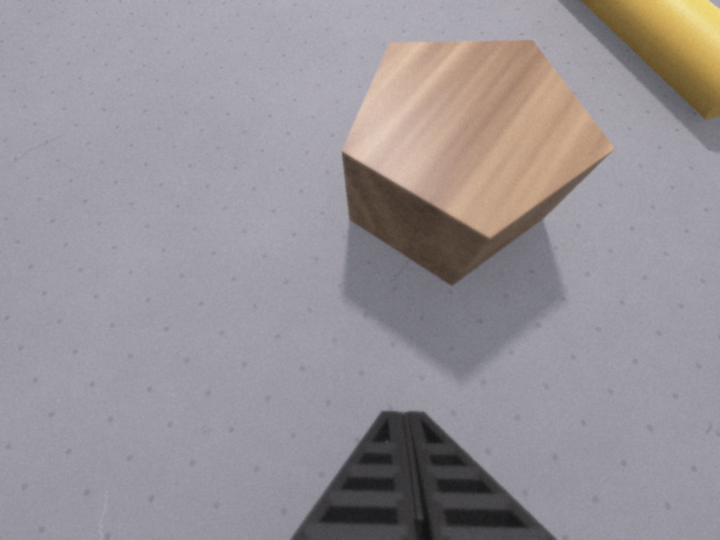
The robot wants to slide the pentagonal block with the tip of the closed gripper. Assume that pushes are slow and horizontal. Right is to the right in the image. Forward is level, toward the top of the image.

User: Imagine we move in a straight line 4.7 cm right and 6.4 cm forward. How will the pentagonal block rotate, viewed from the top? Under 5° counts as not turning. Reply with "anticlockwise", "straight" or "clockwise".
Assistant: anticlockwise

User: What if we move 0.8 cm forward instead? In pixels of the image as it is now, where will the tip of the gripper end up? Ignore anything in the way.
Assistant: (400, 387)

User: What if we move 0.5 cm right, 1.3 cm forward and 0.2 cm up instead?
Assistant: (419, 369)
